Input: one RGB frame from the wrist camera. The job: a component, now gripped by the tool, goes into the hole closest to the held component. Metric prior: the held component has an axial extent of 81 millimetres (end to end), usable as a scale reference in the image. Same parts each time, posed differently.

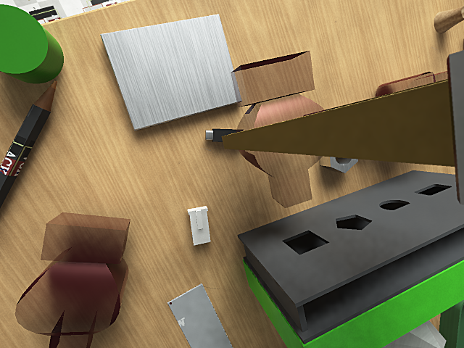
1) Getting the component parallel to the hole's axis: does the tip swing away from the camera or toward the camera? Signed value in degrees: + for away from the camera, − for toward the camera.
-5
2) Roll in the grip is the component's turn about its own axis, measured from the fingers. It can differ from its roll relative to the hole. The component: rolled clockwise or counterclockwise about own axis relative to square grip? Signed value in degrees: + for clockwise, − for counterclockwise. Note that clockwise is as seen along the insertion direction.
12
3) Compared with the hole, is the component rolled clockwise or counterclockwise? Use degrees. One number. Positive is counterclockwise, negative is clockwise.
-4
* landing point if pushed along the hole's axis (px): (299, 237)

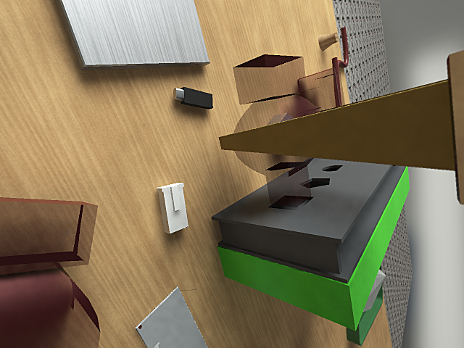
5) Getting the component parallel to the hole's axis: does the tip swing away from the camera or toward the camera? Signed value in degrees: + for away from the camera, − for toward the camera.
-1
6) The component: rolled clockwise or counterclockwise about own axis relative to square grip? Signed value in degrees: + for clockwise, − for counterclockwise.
-21
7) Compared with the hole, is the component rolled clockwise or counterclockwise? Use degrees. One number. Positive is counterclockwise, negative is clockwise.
-2
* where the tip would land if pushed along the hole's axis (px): (291, 202)
